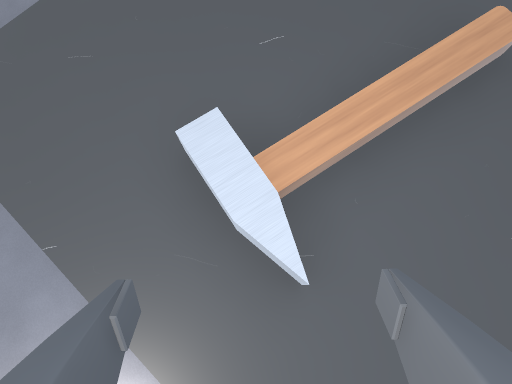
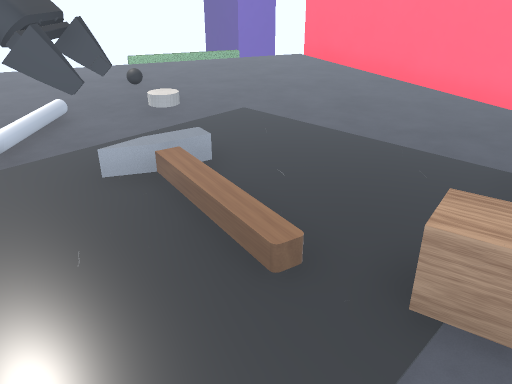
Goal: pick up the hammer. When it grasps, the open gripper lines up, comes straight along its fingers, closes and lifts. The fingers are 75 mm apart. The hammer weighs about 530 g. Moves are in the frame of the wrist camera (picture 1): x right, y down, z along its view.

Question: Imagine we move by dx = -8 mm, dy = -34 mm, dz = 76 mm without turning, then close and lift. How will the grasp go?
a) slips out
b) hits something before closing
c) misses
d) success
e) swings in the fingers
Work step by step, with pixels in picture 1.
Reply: Open fingertips: (173, 189) and (312, 183)
Their height above the table: 20 mm
Way in: clear.
The fingers overlap it by 17 mm from their tips.
Width at the pads: 42 mm
Once gripped, the pads press on it about 20° from head-on.
Weight: about 530 g
Center of mass: (257, 177)
That's more twist than the pads can resist.
Answer: e
